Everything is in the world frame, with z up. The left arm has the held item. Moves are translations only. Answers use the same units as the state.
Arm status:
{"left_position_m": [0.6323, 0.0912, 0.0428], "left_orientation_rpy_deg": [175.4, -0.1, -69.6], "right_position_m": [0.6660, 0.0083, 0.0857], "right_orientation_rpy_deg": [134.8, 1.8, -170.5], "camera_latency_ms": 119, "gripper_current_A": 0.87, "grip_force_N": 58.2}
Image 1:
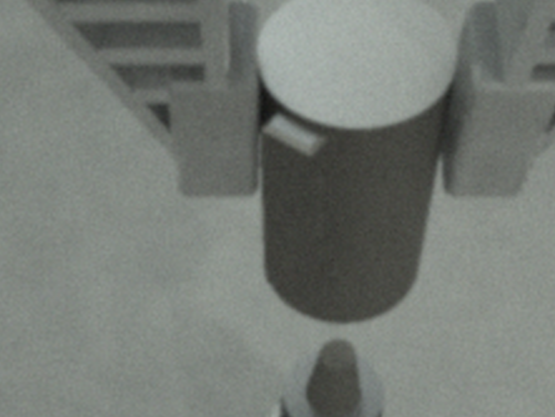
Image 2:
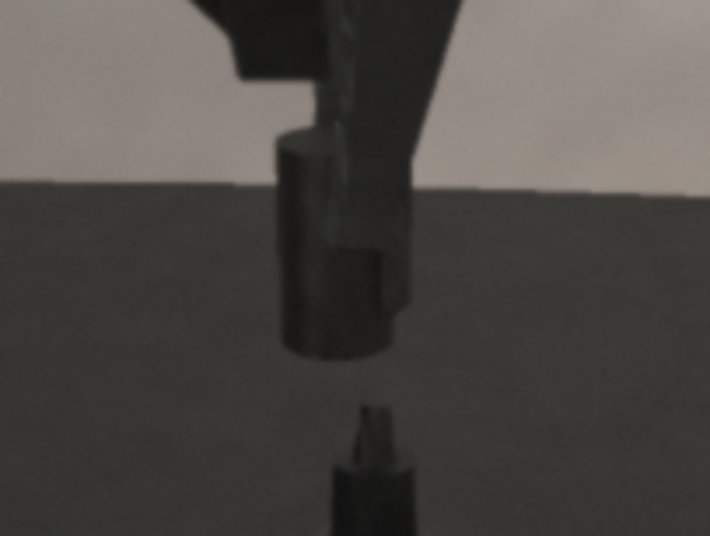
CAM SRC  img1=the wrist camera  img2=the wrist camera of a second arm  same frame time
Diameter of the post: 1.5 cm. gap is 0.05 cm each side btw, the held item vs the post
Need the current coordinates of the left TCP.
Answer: [0.6323, 0.0912, 0.0428]
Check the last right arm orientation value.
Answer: [134.8, 1.8, -170.5]
